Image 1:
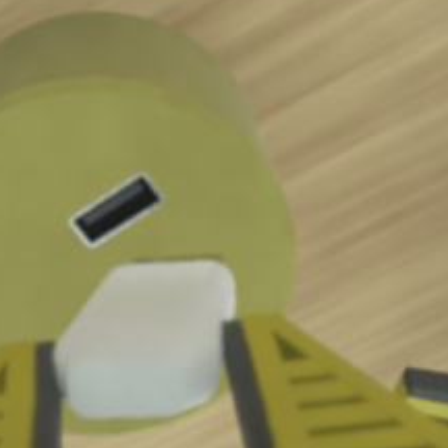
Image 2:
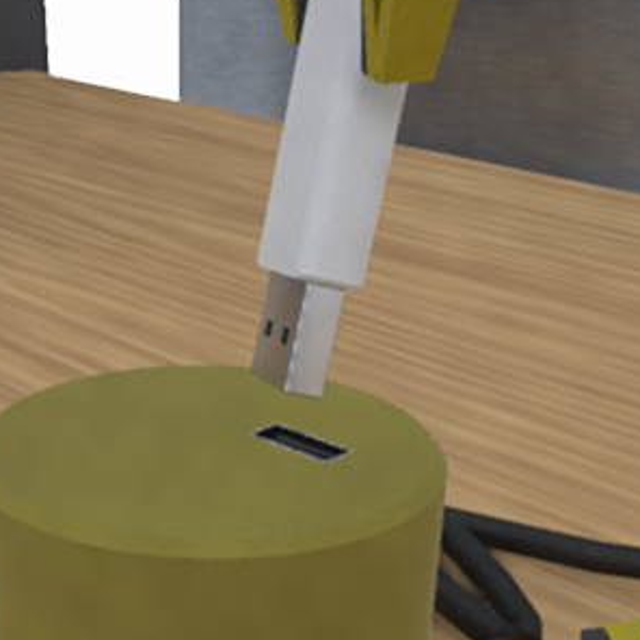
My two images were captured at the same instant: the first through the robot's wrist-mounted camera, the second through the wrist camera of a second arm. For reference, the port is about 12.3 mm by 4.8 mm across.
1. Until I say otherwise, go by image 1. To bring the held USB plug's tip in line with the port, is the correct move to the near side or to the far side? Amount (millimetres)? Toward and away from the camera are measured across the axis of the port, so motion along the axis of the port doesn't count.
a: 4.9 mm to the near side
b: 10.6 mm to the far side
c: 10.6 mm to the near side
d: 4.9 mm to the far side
a

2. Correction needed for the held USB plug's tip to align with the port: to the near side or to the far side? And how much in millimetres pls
Near side, 4.9 mm

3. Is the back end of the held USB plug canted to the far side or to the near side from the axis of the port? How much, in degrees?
Near side, 13°

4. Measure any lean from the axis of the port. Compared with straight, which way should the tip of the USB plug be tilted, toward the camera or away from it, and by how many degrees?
Toward the camera, 13°

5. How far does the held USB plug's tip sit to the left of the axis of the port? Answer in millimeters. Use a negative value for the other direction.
-8.2

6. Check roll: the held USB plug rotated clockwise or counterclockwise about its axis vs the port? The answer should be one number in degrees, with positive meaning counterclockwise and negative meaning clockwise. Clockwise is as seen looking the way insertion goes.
-29

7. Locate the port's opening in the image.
(116, 210)

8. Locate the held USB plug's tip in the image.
(179, 271)

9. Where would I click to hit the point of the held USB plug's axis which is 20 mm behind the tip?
(161, 311)

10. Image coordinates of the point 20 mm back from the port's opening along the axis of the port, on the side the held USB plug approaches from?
(116, 274)

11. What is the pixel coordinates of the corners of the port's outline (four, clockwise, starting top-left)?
(71, 220), (142, 174), (162, 200), (90, 245)

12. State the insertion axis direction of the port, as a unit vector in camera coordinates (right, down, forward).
[-0.01, -0.47, 0.88]

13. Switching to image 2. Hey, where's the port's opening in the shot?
(300, 442)

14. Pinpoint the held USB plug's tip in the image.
(284, 385)

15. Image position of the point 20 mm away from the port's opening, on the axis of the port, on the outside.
(307, 280)

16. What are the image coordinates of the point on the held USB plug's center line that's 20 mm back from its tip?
(322, 203)

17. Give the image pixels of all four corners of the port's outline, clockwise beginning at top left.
(251, 434), (276, 424), (351, 451), (326, 461)

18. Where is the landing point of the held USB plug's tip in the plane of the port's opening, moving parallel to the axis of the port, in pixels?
(281, 471)

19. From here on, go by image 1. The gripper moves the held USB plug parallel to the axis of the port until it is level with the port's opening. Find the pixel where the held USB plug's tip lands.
(176, 238)
